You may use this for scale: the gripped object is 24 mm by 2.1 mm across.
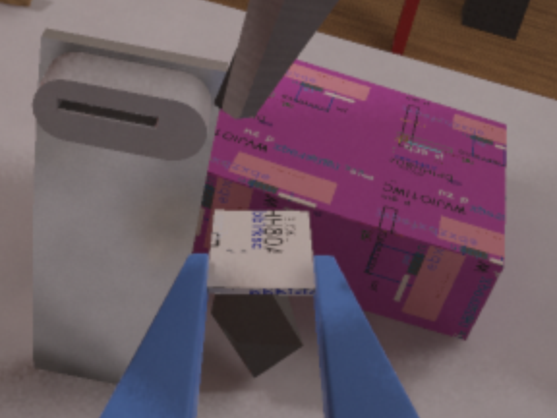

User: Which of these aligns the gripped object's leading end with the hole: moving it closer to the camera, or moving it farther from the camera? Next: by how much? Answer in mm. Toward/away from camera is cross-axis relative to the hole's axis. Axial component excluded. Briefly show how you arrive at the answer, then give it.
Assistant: Leading end at [261, 214], hole at [106, 113]
Gap along the axis ≈ 3.4 mm
Pushed straight in, it lands at [261, 205]
Its miss has a component of 62.5 px farther from the camera
Scale that way ≈ 3.17 px/mm
Offset = 62.5 / 3.17 = 19.7 mm
Answer: closer, 19.7 mm
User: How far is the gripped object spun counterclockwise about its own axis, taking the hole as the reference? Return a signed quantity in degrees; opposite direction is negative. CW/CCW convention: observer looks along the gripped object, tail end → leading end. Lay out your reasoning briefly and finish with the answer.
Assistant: Across its leading end, its midline runs from [214, 213] to [308, 214]
Matched to the hole, that would run from [215, 206] to [307, 221]
So it's rolled about 10° counterclockwise
Answer: 10
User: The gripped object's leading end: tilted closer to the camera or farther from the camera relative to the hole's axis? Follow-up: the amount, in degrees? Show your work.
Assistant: Leading end at [261, 214]
30 mm back along its center line: [260, 285]
If it were straight, that would be at [258, 297]
The difference has a component of 11.5 px closer to the camera
At about 3.09 px/mm, that's 11.5 / 3.09 = 3.7 mm
Its tail end leans asin(3.7 / 30) = 7° that way, so its leading end points farther from the camera
Answer: farther, 7 degrees
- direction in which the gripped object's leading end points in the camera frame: [-0.04, -0.35, 0.94]
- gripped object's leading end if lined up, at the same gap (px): [104, 121]
